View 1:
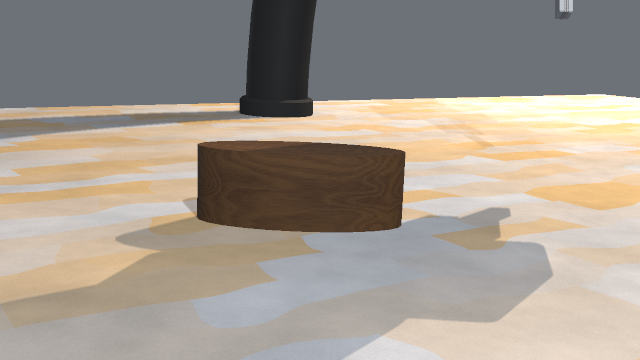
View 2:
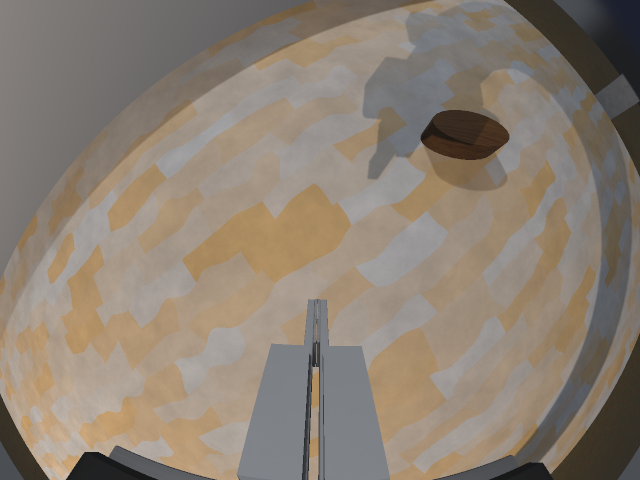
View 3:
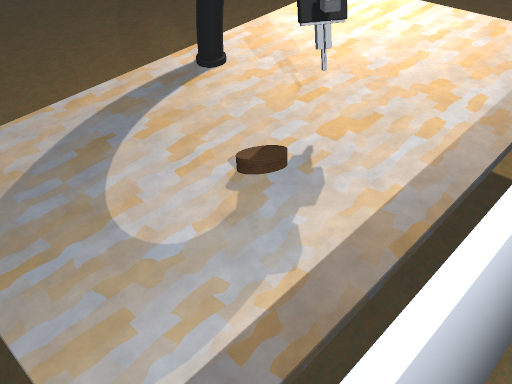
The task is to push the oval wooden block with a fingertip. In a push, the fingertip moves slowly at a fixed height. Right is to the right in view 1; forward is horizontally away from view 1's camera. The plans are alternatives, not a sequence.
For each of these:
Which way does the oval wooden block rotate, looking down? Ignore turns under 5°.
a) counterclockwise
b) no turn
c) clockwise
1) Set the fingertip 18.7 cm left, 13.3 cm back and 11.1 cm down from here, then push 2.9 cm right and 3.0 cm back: c
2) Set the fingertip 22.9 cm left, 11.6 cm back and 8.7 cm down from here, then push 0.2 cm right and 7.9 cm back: a
